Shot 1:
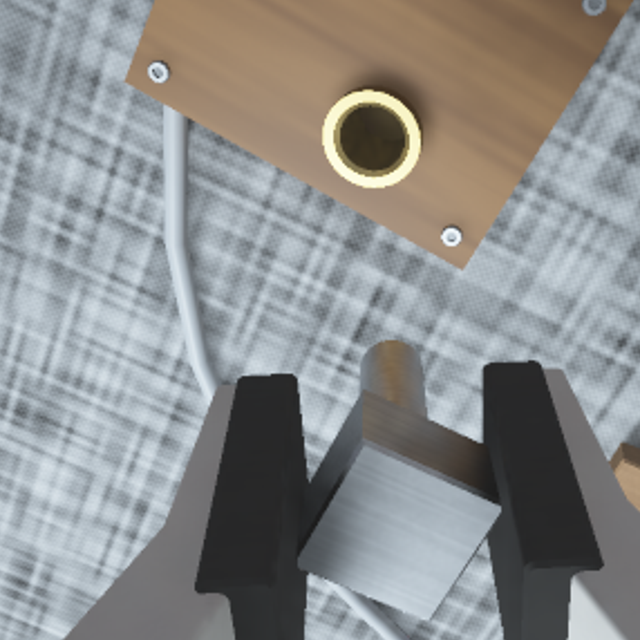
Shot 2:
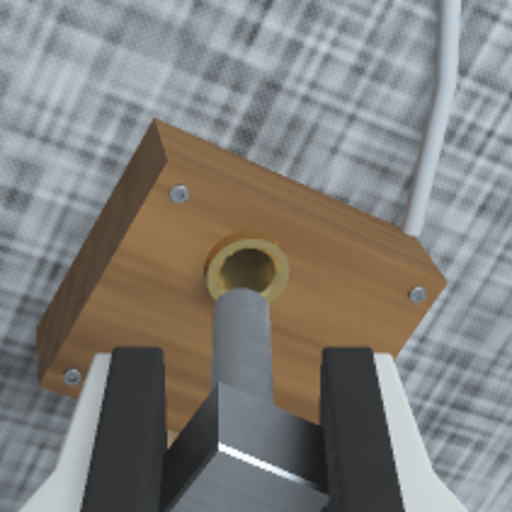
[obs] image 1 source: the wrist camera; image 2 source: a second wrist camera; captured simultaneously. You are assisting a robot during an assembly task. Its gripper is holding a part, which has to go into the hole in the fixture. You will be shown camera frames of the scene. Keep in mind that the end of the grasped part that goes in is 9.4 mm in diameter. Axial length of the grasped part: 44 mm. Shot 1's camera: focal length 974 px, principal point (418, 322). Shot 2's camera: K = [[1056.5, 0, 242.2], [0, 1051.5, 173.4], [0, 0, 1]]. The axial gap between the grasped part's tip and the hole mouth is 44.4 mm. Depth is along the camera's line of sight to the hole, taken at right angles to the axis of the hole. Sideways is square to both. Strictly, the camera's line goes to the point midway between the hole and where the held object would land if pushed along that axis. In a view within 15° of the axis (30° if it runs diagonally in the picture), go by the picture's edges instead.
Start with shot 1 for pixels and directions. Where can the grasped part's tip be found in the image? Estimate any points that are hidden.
(391, 366)
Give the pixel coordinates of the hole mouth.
(371, 140)
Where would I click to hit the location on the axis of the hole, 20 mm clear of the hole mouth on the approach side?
(348, 175)
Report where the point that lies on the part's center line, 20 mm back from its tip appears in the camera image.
(393, 430)
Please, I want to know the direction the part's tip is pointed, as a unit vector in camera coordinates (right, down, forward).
[-0.04, -0.38, 0.92]
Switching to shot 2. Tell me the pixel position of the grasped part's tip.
(241, 307)
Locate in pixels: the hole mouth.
(248, 275)
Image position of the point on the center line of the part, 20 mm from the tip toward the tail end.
(241, 389)
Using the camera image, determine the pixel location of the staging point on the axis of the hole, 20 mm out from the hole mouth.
(268, 327)
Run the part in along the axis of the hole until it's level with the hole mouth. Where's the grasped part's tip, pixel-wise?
(199, 190)
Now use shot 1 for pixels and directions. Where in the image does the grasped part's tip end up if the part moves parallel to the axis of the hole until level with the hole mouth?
(430, 250)
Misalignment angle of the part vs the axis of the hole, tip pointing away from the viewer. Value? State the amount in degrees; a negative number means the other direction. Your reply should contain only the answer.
9
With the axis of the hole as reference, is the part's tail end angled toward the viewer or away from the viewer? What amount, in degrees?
9° toward
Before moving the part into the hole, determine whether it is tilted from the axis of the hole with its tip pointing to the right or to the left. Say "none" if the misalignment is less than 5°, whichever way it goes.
left
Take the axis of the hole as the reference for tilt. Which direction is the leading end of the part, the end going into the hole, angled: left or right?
left
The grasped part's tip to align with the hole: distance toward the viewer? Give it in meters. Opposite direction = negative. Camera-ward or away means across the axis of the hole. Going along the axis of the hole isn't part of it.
0.0150
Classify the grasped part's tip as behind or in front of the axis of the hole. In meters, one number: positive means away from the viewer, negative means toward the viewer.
0.0150
